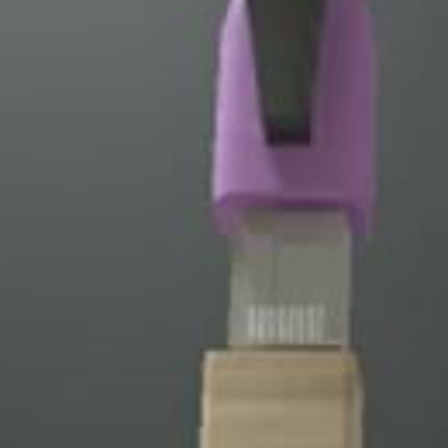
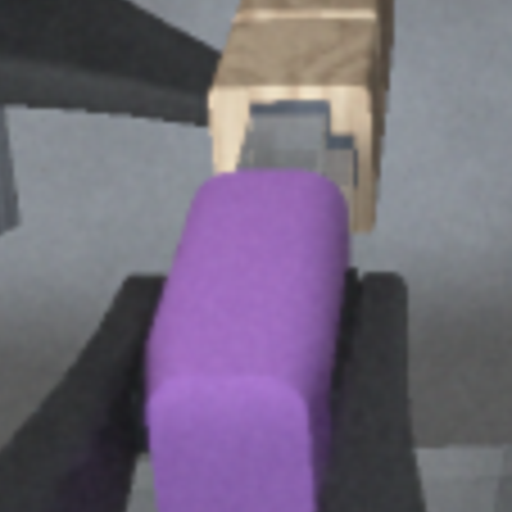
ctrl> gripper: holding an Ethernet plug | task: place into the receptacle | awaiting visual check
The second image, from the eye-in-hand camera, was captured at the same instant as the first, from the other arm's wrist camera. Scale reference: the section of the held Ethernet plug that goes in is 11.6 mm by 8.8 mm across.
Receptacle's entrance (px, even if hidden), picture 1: x=288, y=376
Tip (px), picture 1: x=289, y=355
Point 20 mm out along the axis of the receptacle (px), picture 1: x=294, y=201
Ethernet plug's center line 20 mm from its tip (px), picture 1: x=295, y=182
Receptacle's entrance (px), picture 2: x=293, y=162
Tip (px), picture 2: x=291, y=174
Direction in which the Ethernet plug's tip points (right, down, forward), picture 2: [0.02, -0.42, 0.91]
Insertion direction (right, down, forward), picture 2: [0.02, -0.42, 0.91]
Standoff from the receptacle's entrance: 0.0023 m
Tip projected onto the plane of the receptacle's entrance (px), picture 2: x=293, y=162
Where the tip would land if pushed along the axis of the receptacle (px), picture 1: x=288, y=376
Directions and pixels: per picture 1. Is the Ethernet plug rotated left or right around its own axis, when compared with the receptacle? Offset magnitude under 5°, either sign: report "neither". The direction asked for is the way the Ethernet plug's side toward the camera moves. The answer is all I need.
neither
